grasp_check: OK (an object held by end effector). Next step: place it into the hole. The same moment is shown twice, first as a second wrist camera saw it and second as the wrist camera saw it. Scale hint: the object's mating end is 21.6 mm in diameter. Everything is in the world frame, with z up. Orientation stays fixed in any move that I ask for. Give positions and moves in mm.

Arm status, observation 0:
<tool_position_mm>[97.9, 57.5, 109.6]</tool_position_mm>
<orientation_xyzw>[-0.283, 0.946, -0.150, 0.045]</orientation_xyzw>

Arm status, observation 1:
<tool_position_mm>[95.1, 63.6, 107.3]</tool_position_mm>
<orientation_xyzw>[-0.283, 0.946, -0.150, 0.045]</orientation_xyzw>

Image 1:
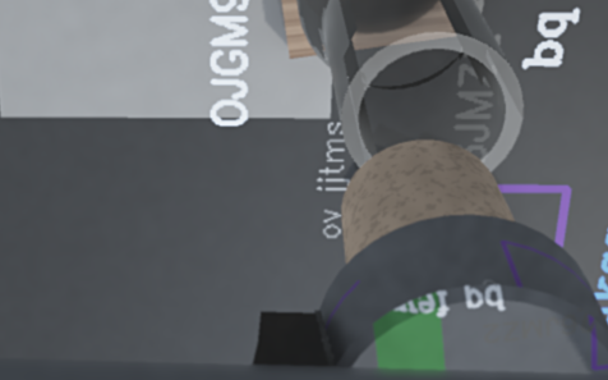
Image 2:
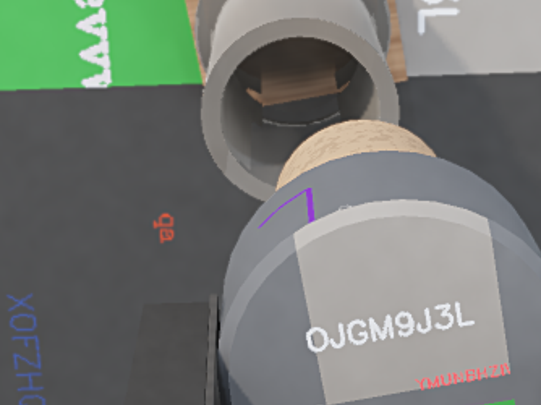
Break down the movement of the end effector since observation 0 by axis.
[-2.8, 6.1, -2.3]
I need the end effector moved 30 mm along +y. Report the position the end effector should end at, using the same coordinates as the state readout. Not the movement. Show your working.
Now at [95.1, 63.6, 107.3]
Move by [0.0, 30.0, 0.0]
x: 95.1 + 0.0 = 95.1
y: 63.6 + 30.0 = 93.6
z: 107.3 + 0.0 = 107.3
Answer: [95.1, 93.6, 107.3]
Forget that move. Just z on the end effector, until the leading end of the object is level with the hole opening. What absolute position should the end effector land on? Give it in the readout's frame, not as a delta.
[95.1, 63.6, 75.6]
